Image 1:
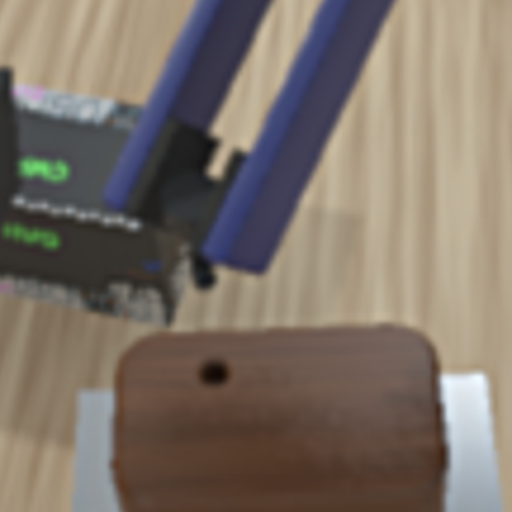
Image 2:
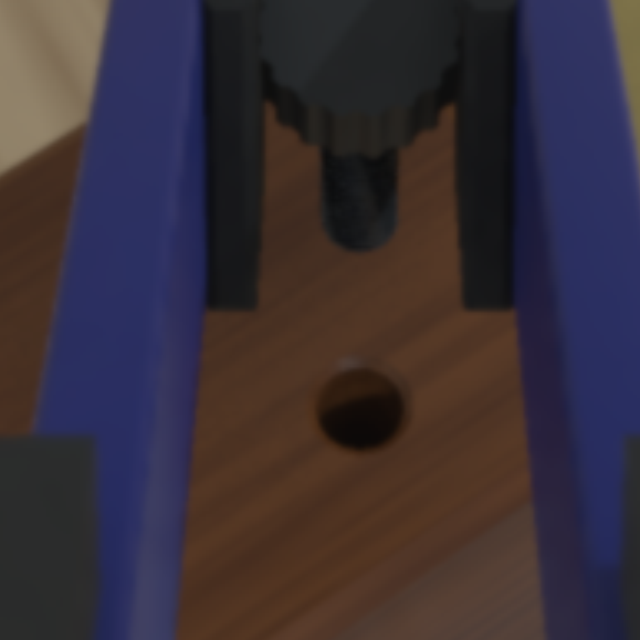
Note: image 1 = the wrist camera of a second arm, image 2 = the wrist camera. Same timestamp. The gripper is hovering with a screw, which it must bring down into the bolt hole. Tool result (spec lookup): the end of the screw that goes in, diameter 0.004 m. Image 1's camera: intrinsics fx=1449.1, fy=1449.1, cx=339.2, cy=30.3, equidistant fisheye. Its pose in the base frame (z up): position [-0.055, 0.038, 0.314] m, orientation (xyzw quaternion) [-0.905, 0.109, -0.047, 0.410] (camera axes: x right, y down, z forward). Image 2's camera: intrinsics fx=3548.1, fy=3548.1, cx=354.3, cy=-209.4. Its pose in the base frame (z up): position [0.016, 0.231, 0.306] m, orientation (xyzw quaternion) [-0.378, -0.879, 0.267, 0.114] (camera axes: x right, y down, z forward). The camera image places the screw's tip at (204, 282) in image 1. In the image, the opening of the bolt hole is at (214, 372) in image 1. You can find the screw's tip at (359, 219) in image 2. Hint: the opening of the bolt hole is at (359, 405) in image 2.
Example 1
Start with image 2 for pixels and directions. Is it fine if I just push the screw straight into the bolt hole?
Yes. It's lined up and straight, so push it straight in.
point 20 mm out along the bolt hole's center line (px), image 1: (205, 295)
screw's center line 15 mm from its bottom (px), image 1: (196, 216)
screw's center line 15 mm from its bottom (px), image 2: (359, 72)
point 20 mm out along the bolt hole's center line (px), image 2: (359, 243)
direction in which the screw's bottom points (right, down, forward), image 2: [0.00, 0.56, 0.83]
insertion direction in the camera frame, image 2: [0.00, 0.56, 0.83]
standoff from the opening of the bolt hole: 23.1 mm
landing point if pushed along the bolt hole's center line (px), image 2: (359, 408)
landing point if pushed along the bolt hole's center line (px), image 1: (215, 371)
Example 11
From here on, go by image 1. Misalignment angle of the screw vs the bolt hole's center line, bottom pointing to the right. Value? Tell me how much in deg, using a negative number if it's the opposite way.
0
